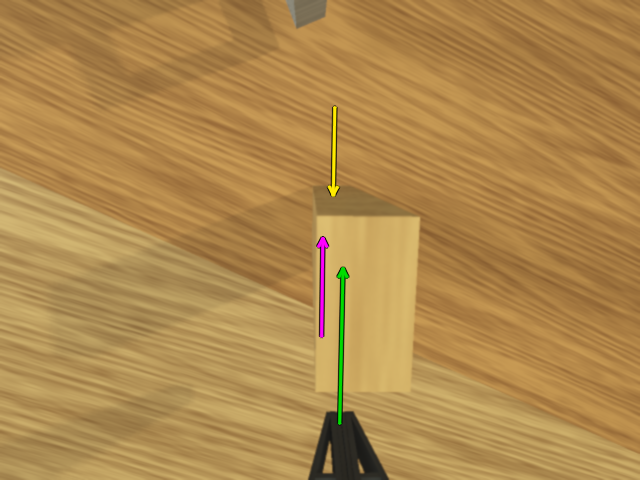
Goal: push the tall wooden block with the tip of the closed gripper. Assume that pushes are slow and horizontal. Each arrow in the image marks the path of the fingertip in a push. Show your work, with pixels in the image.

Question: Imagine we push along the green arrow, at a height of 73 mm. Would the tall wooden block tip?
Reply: Center of mass: (340, 244)
Path: (339, 423) to (343, 268)
The push is 73 mm up, and the edge of the base is 16 mm past the center of mass.
Tipping takes table friction over about 0.2, and most tables have more.
Answer: Yes
